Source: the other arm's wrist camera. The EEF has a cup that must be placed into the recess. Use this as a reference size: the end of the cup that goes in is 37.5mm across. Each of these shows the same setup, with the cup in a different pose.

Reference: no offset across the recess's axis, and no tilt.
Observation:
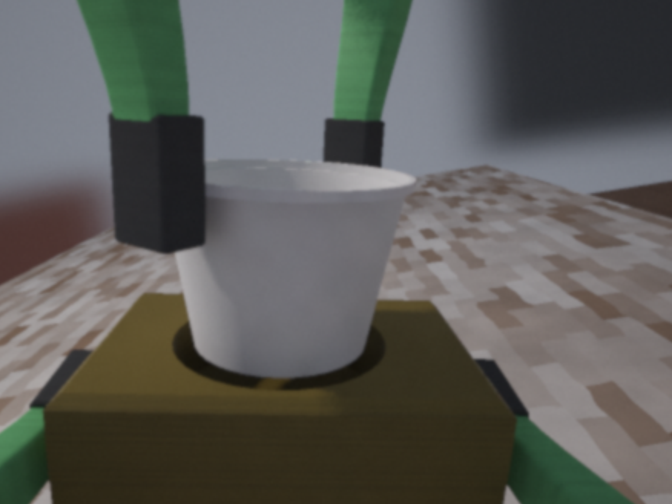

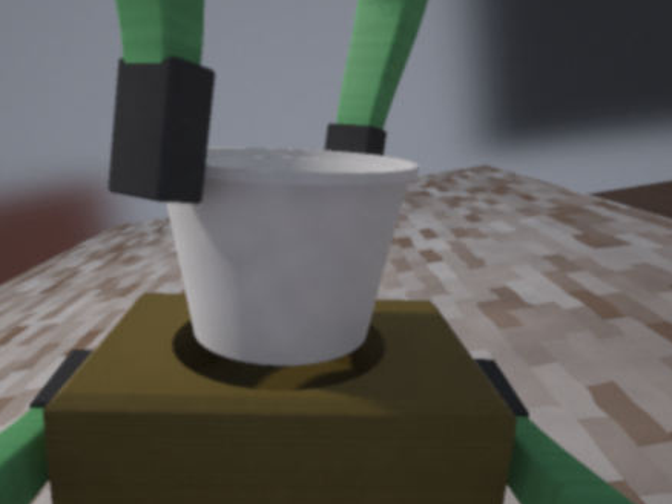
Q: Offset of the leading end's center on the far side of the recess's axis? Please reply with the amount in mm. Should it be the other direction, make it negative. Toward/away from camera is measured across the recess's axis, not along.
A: -0.8

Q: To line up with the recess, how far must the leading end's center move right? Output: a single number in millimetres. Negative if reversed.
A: -0.1

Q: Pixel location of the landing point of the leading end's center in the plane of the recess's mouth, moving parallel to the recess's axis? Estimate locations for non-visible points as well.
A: (280, 339)

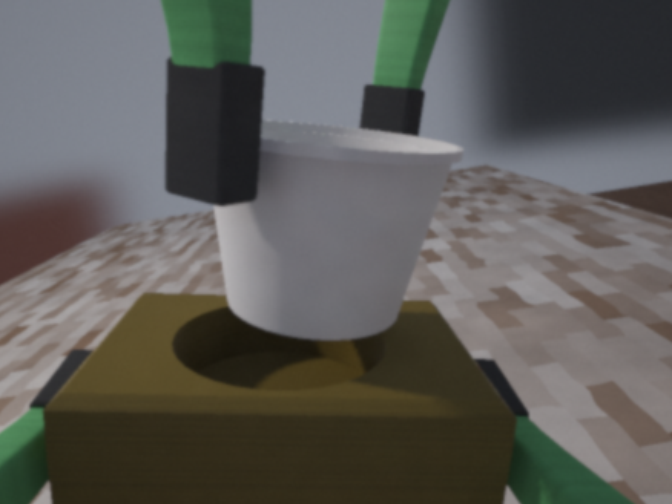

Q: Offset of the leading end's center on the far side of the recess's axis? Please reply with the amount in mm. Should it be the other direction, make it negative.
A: 1.5

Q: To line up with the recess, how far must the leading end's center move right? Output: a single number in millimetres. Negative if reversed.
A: -6.9

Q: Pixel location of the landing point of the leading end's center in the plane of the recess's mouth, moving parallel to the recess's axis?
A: (311, 335)

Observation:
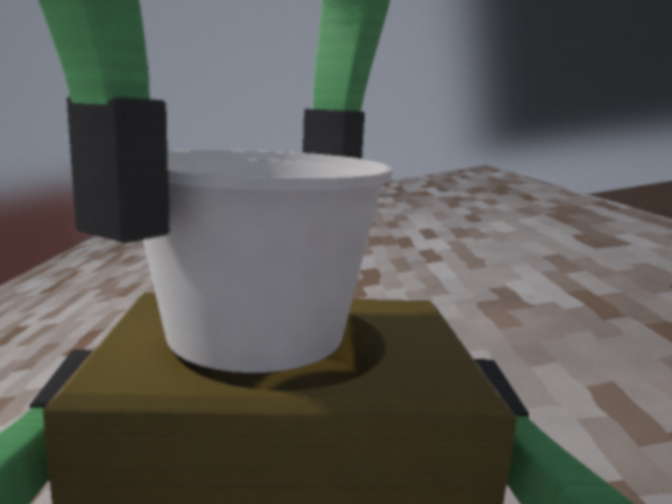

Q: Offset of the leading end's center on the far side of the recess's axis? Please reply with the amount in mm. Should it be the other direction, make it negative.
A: -1.9

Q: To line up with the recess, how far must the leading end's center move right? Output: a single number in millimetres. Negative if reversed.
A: 5.4

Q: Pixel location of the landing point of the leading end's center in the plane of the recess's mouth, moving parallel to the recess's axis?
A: (255, 341)

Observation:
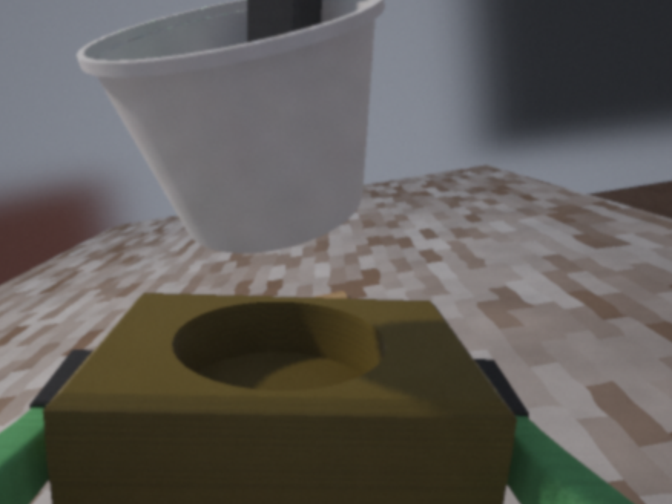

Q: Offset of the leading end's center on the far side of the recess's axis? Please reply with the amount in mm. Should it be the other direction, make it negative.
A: 1.6

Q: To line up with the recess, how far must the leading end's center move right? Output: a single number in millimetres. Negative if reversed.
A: 2.1

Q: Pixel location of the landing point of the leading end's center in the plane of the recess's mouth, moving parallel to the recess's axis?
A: (271, 334)

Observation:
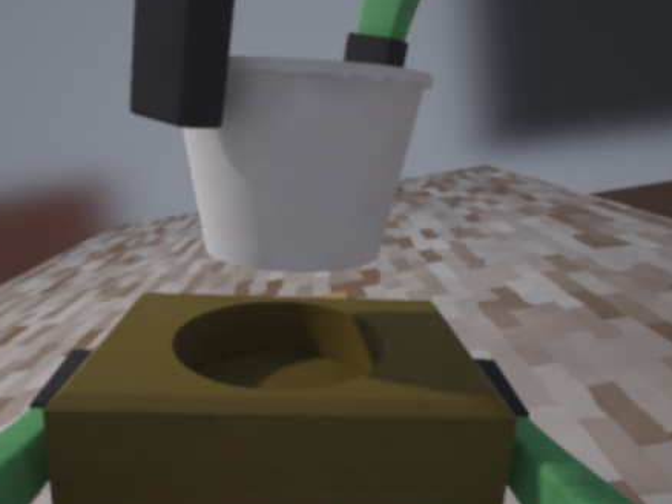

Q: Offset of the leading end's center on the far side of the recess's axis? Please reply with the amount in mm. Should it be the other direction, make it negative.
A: 3.1

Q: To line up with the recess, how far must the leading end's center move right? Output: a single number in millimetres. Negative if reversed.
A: -2.2

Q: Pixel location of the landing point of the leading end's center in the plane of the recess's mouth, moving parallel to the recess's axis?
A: (290, 332)
